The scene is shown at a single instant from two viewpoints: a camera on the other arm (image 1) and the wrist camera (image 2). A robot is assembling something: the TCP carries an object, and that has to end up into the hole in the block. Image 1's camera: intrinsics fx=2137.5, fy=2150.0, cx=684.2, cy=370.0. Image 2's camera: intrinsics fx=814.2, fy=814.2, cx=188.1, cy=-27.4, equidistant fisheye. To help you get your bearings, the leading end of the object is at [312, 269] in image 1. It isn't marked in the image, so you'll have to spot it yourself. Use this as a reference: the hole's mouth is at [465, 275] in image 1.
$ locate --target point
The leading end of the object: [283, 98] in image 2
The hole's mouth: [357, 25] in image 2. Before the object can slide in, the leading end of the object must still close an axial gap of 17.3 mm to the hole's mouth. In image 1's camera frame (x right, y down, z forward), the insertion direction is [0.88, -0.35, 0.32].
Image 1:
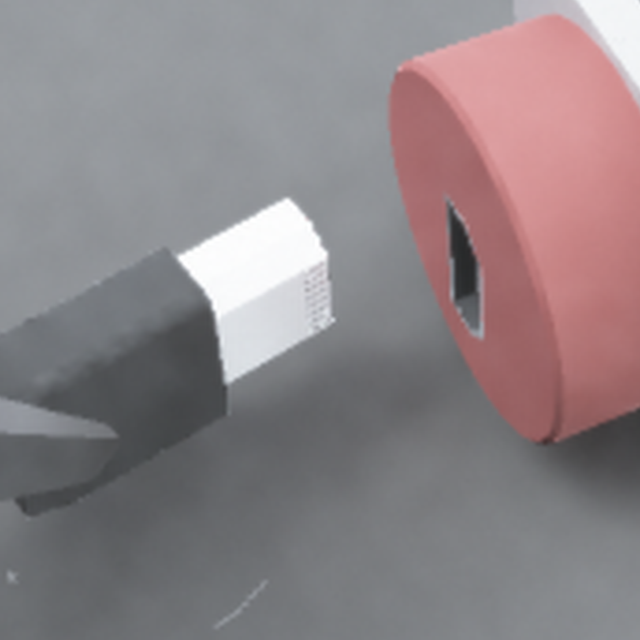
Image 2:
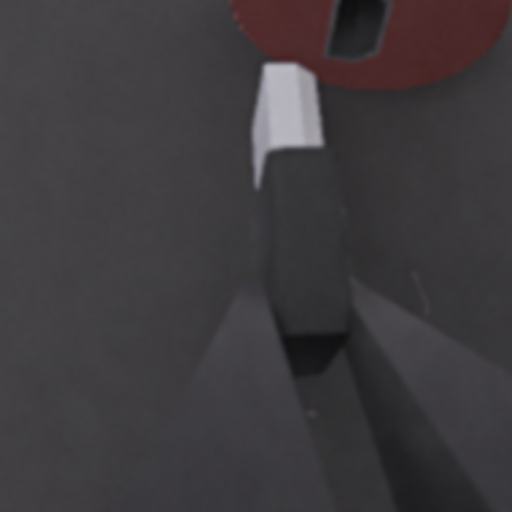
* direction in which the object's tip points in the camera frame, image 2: [0.00, -0.73, 0.68]
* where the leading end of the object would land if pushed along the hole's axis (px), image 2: [294, 24]
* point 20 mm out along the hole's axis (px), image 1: [326, 327]
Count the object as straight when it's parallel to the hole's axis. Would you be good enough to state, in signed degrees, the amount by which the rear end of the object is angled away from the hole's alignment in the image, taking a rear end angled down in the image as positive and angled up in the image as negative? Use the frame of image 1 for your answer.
+9°
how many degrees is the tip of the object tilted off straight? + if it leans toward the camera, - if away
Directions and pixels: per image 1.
-8°
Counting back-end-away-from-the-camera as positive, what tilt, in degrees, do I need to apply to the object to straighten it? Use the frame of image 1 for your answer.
8 degrees
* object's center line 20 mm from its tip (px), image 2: [291, 197]
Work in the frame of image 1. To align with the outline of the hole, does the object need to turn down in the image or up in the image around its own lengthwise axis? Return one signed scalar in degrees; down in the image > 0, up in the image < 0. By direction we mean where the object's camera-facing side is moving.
-2
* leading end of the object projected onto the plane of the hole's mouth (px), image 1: [429, 226]
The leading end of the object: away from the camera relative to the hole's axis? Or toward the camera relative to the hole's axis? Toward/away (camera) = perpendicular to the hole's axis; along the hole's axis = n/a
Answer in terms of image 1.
away
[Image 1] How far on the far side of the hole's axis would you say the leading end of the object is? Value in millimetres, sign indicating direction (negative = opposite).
9
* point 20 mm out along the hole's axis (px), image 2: [350, 112]
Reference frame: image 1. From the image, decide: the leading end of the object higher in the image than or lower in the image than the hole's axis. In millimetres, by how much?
8 mm higher
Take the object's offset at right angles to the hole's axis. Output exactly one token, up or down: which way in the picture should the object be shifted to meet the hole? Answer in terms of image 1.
down
